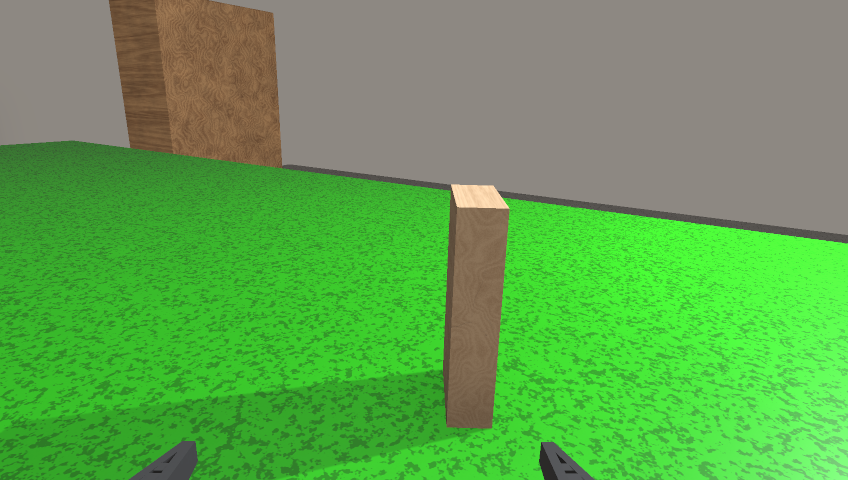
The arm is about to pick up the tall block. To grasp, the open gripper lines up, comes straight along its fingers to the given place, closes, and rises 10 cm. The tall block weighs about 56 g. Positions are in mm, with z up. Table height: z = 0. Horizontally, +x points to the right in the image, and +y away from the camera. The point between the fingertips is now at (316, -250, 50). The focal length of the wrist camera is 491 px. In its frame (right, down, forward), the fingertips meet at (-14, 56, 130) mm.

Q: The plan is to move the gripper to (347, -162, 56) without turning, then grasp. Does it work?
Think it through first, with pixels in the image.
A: Open fingertips: (356, 295) and (565, 298)
Their height above the table: 56 mm
Way in: clear.
The fingers overlap it by 15 mm from their tips.
Width at the pads: 21 mm
Once gripped, the pads press on it head-on.
Weight: about 56 g
Center of mass: (470, 302)
The pads can hold that.
Answer: Yes.

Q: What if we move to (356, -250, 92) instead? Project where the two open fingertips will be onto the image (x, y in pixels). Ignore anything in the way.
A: (345, 308) and (717, 313)

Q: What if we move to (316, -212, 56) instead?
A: (245, 354) and (516, 357)

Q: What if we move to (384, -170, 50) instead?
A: (444, 320) and (657, 323)

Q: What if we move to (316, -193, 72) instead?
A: (260, 289) and (510, 293)

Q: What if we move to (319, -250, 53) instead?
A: (207, 440) and (552, 441)

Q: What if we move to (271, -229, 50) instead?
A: (77, 397) and (377, 399)

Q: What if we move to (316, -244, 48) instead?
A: (207, 442) and (534, 443)
